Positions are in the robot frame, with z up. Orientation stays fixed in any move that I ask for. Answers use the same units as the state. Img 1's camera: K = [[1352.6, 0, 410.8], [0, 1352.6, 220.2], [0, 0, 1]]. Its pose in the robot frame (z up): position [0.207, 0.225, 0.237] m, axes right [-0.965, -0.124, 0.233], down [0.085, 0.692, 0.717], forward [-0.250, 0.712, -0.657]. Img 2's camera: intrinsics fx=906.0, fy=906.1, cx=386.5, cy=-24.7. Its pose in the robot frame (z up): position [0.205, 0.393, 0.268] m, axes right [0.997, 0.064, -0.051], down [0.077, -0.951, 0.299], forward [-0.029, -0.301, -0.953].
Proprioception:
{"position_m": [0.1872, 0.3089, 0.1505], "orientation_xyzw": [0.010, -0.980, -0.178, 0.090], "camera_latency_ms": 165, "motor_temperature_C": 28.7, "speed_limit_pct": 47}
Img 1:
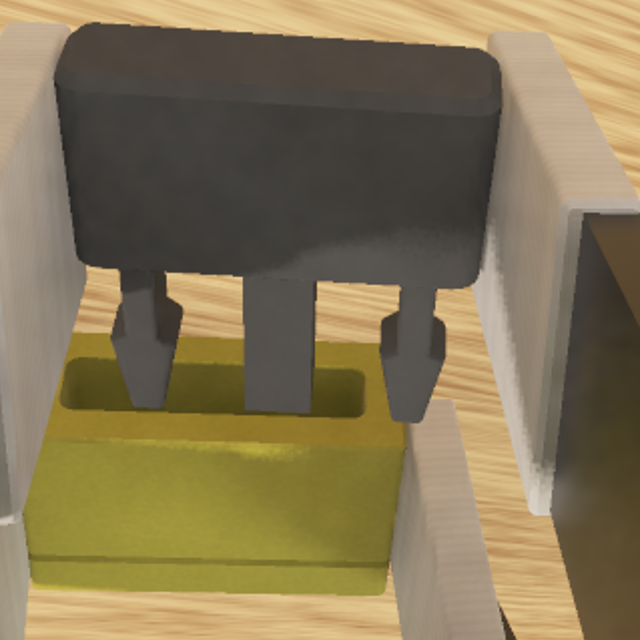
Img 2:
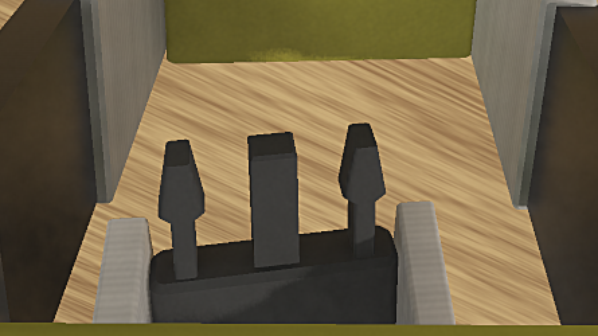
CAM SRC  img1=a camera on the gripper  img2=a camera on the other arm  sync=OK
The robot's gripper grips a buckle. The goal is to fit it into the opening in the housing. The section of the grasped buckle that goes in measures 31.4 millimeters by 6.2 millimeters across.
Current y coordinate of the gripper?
0.3089 m
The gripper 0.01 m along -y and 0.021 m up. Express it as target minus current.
[0.0000, -0.0100, 0.0210]
